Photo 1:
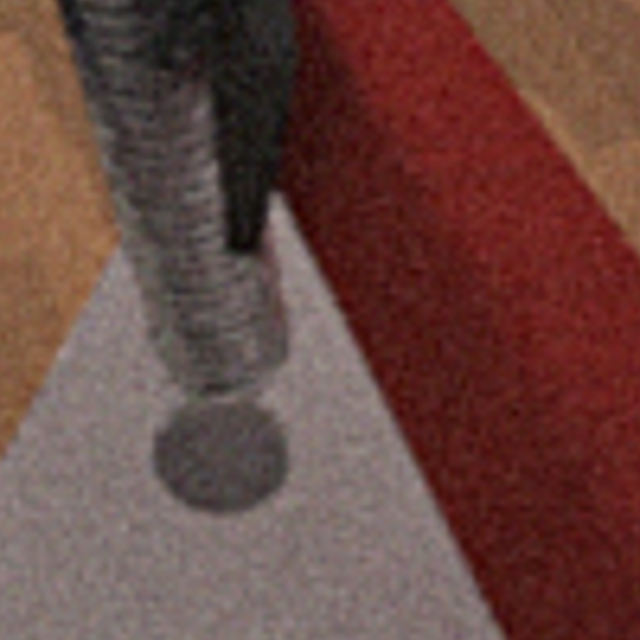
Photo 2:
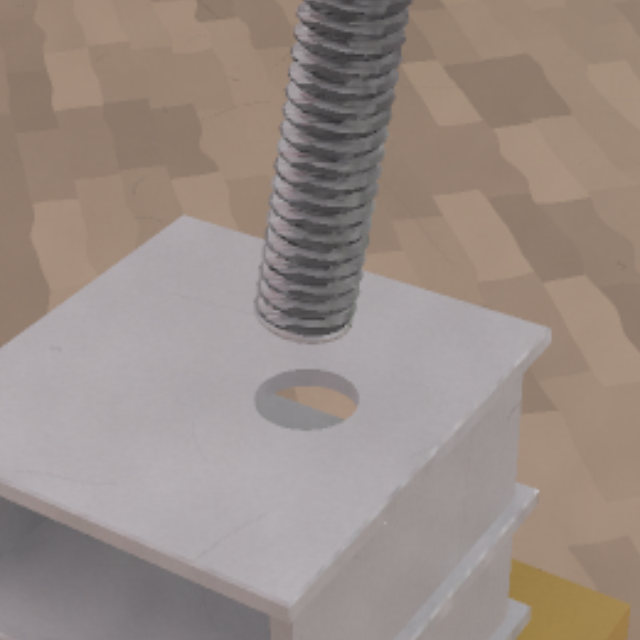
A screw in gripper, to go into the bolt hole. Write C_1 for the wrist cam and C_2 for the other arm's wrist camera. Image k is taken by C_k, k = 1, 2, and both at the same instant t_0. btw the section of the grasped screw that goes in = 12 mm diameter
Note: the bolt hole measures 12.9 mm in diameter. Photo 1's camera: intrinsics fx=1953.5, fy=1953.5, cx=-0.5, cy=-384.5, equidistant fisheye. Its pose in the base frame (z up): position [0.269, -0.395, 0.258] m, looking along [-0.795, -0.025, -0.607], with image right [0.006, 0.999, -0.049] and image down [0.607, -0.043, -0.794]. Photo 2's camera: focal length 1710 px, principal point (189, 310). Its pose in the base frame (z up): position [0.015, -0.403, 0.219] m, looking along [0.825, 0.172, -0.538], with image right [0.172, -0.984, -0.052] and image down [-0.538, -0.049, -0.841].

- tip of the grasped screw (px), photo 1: (224, 351)
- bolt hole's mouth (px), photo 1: (222, 453)
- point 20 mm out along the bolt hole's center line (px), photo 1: (231, 342)
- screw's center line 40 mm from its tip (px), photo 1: (159, 70)
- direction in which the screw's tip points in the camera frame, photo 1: [0.20, 0.78, 0.60]
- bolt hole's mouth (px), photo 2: (306, 398)
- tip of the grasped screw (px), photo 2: (303, 317)
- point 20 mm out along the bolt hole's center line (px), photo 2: (303, 258)
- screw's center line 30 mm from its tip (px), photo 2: (341, 87)
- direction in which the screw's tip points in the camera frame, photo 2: [-0.10, 0.82, 0.56]
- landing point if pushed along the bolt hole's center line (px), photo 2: (305, 412)
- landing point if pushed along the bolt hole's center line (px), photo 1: (218, 426)
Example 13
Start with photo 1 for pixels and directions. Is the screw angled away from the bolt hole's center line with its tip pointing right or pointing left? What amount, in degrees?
right, 9°
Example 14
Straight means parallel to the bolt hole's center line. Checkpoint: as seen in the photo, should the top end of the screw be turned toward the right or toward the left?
right
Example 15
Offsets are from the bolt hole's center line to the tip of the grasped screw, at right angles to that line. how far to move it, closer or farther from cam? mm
closer, 2.9 mm
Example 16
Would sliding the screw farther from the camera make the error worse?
Yes
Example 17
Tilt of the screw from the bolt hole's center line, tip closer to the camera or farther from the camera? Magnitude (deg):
farther, 1°
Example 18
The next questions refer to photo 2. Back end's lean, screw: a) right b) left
a
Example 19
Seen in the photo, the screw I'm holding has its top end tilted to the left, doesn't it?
No
